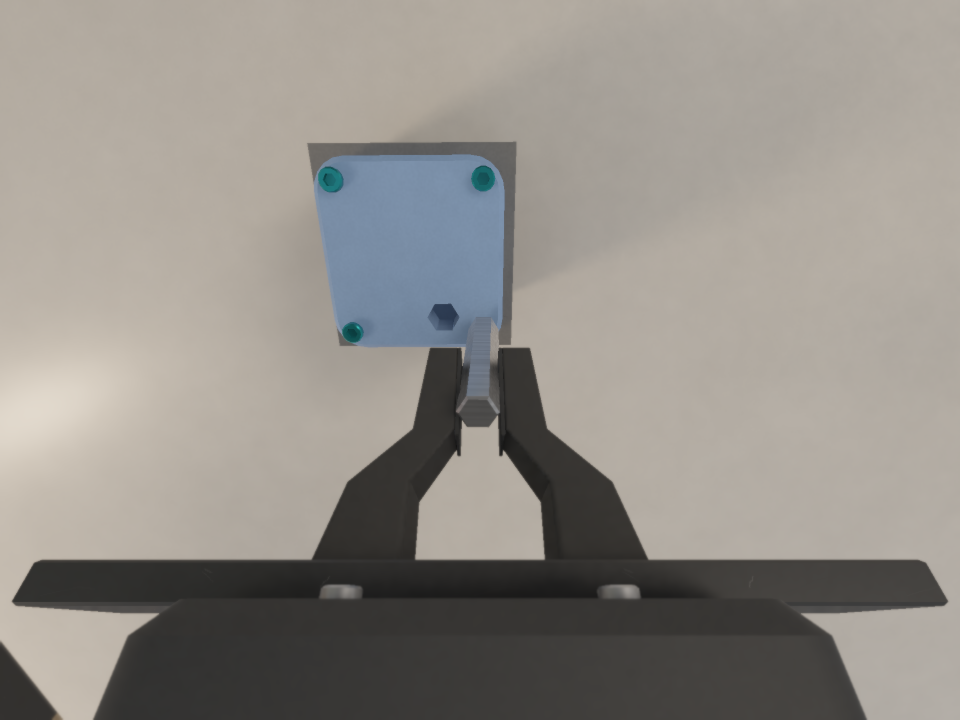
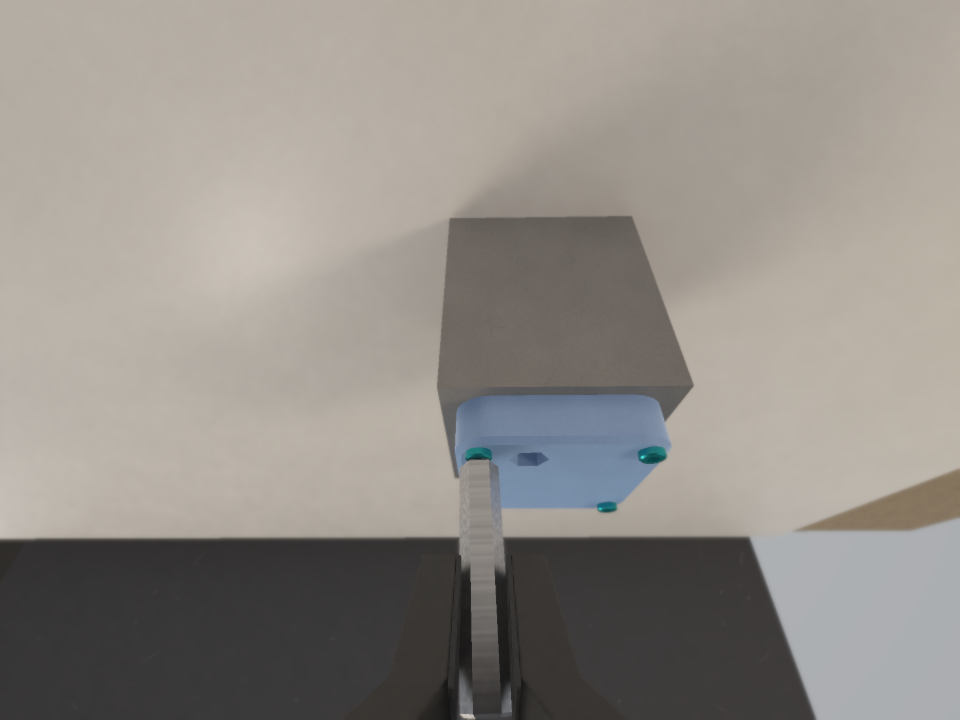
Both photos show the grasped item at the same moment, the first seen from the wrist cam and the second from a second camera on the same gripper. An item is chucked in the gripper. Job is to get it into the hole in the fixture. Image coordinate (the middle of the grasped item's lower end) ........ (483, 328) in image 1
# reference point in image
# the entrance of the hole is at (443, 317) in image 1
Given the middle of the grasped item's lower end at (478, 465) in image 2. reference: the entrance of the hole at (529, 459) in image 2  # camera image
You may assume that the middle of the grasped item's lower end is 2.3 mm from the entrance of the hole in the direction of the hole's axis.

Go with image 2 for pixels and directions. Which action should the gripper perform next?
Swing the item's tail end 2° left and 4° away from the camera, pivoting on its tip. Shift the item 11 mm right and 3 mm away from the camera. Then slide it straight in.
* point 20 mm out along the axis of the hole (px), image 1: (436, 342)
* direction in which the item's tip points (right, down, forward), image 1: [0.04, -0.47, 0.88]
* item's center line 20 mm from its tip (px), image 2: (482, 564)
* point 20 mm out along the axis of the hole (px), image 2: (536, 555)
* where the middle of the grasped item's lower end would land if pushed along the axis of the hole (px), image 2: (478, 455)
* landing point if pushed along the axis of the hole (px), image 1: (483, 325)
